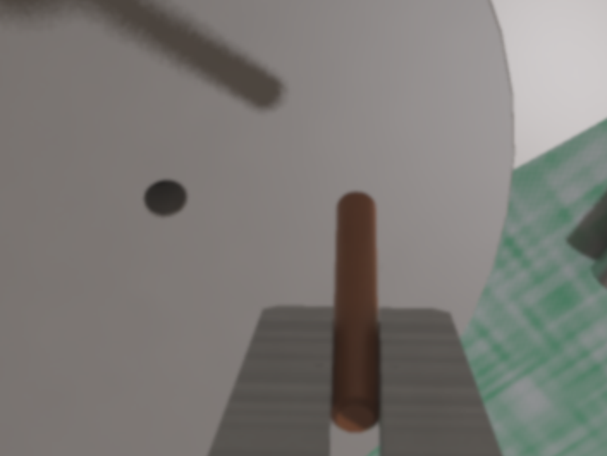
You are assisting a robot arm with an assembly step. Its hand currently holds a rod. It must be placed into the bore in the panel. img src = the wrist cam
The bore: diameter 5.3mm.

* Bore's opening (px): [165, 198]
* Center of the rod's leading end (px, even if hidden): [356, 205]
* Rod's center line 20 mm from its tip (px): [355, 309]
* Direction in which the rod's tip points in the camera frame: [0.01, -0.63, 0.78]
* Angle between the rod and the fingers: 0°
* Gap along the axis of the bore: 0.0131 m
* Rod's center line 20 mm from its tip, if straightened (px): [406, 313]
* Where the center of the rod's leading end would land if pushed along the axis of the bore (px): [328, 145]
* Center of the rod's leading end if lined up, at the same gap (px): [183, 262]
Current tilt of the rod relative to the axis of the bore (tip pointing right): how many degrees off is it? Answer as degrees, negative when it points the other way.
14
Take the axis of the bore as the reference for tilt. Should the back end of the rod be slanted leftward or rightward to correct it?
It should be slanted rightward.
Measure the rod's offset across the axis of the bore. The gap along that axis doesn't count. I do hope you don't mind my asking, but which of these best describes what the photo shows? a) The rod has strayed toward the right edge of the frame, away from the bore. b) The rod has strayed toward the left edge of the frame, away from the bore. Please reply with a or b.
a
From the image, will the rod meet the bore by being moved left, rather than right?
Yes
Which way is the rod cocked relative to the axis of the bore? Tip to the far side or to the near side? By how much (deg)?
Far side, 7°
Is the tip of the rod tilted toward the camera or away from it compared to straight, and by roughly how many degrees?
Away from the camera, 7°
